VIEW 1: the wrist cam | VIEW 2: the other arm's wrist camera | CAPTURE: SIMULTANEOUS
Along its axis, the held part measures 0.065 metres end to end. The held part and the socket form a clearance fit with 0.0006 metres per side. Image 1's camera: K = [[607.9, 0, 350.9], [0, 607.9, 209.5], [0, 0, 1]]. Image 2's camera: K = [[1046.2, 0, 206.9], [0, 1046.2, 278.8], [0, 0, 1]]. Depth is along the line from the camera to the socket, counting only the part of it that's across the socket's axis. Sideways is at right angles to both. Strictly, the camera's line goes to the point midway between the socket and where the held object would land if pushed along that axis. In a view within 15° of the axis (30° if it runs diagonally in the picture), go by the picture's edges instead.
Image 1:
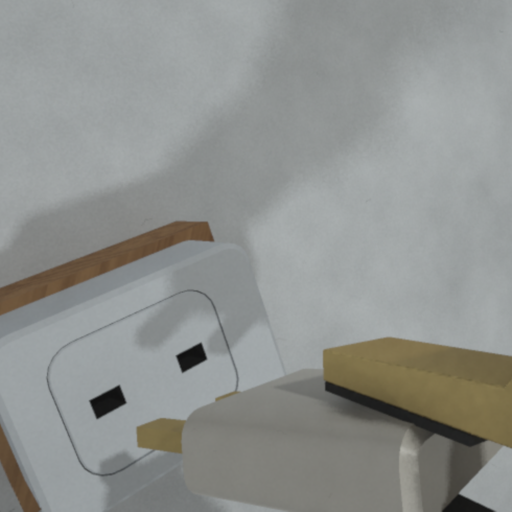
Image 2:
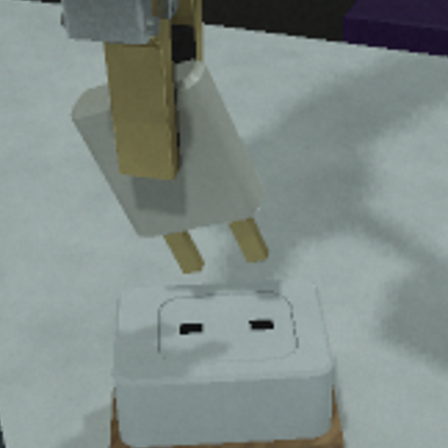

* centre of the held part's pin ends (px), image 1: (188, 416)
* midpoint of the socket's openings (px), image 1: (151, 378)
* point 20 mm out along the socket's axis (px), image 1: (183, 397)
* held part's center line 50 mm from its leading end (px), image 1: (389, 436)
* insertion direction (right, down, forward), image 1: [-0.61, 0.01, 0.79]
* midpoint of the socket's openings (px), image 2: (226, 326)
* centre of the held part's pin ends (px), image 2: (226, 264)
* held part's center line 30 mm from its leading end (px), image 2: (186, 185)
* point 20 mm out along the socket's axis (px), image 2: (224, 275)
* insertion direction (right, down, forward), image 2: [0.04, 0.81, 0.59]
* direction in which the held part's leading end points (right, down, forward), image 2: [0.40, 0.75, 0.53]
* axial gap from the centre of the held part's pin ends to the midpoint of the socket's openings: 21.3 mm
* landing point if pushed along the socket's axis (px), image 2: (228, 319)
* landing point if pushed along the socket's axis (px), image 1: (153, 394)
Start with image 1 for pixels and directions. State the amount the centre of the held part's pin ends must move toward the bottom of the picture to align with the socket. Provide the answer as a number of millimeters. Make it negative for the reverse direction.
-2.7
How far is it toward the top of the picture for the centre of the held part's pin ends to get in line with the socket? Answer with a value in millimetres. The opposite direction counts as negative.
2.7
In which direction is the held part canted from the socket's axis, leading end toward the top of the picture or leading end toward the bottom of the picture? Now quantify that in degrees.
down, 17°
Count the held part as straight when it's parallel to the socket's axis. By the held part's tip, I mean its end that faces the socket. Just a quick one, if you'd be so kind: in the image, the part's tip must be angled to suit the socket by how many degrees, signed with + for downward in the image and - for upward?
-17°
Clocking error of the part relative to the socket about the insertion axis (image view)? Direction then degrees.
CW 19 deg
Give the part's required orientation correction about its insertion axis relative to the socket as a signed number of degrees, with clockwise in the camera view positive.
-19°
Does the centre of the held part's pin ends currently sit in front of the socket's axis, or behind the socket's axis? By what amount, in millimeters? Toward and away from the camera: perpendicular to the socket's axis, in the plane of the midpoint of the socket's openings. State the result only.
behind, 2.8 mm
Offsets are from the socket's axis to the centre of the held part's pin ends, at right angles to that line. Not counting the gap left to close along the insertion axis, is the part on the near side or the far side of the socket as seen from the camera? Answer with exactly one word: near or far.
far
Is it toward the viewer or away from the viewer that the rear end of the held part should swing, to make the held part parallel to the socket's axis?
toward
